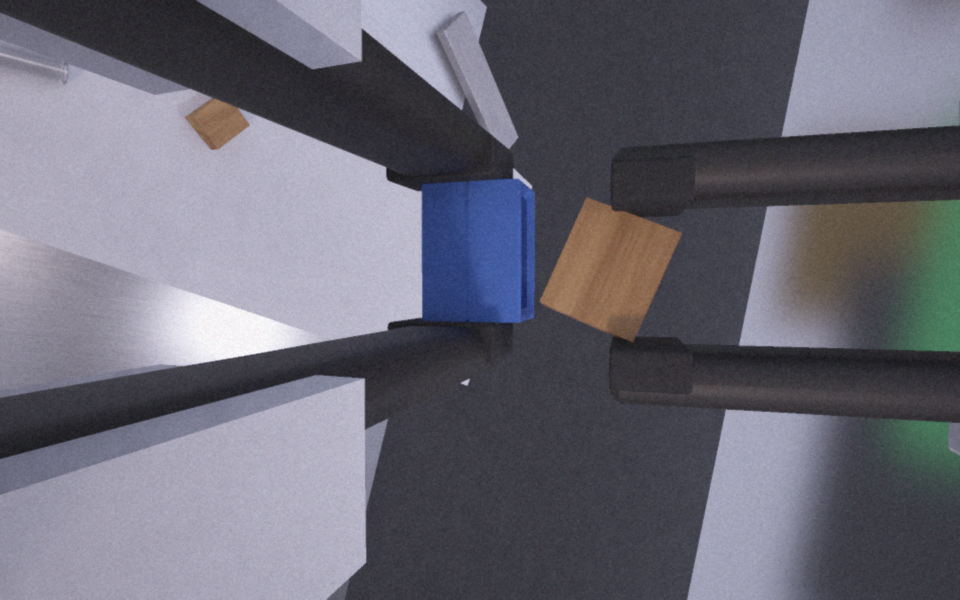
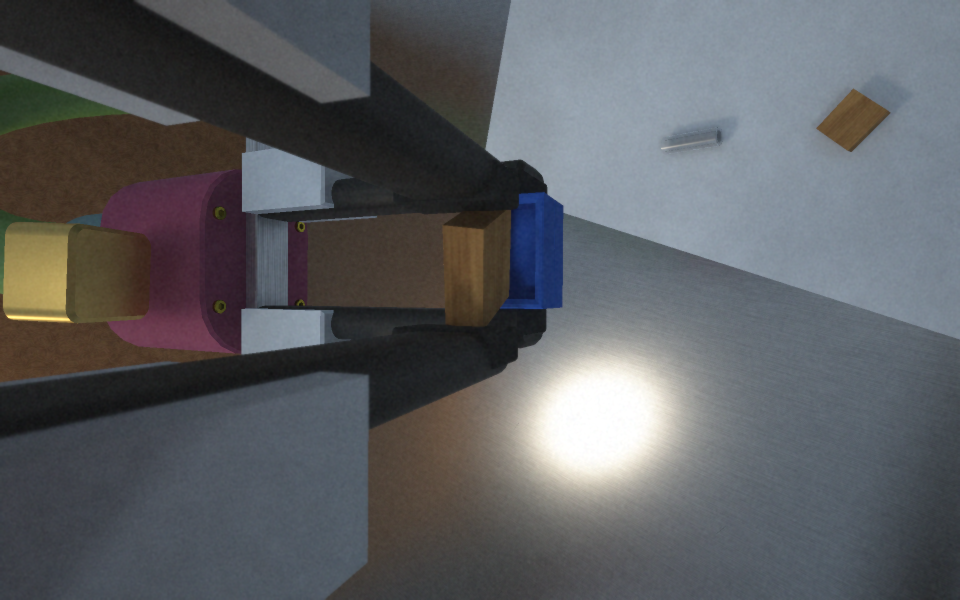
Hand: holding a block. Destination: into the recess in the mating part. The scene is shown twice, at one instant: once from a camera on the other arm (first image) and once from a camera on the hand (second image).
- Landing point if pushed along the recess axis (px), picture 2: (504, 253)
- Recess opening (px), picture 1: (527, 252)
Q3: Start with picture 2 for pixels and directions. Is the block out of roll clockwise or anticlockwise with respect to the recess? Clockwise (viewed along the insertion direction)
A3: Clockwise
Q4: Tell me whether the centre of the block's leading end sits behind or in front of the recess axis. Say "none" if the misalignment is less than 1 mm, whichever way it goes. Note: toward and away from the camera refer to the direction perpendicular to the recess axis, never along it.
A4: Behind
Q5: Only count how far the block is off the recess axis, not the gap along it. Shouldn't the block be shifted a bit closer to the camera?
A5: Yes
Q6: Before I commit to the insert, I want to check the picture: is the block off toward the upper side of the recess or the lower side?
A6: It's off toward the lower side in the picture.
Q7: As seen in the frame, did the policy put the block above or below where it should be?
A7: Below
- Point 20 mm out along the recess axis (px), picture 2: (488, 244)
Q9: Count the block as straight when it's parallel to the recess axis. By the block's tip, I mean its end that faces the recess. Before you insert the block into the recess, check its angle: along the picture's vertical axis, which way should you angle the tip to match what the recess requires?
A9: Down
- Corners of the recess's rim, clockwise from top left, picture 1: (522, 192), (532, 199), (532, 307), (522, 310)
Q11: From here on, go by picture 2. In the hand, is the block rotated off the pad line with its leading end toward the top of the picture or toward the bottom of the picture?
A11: Up
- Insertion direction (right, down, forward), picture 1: [-0.96, -0.01, 0.29]
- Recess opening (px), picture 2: (514, 251)
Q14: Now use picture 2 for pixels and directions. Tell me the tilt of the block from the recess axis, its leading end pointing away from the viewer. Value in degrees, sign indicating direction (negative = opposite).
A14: 7
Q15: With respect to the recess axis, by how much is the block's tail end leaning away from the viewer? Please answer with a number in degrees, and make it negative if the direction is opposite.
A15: -7
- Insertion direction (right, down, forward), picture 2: [0.38, 0.00, 0.93]
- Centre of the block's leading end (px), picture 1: (564, 253)
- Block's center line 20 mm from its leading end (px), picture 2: (465, 277)
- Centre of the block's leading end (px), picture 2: (492, 250)
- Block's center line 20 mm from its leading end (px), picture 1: (649, 288)
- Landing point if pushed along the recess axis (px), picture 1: (525, 254)
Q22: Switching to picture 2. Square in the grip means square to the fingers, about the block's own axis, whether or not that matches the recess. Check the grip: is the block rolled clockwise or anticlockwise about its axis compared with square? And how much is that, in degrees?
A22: Clockwise, 8 deg
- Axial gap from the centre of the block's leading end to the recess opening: 9 mm
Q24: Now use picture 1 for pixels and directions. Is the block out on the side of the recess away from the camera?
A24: No
